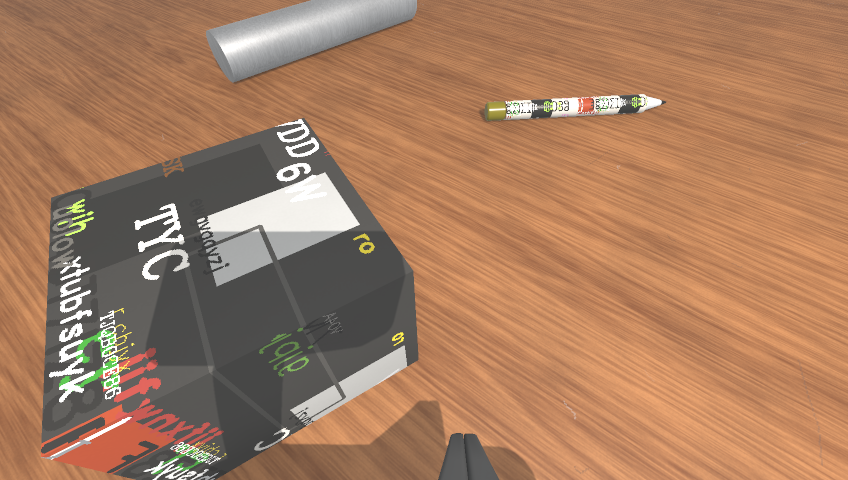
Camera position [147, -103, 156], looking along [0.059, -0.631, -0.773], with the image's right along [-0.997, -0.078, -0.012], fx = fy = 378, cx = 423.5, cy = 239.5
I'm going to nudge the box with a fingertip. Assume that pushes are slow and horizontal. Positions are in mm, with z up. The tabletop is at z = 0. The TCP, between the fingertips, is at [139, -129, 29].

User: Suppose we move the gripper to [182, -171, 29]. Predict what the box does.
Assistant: It slides, and turns counterclockwise by about 10° (seen from above).

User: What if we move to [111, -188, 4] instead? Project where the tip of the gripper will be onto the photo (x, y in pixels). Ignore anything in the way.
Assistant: [524, 313]

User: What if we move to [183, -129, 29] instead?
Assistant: [320, 428]

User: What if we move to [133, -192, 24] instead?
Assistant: [477, 277]

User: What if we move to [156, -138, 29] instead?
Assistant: [408, 404]

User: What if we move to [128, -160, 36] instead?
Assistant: [498, 337]
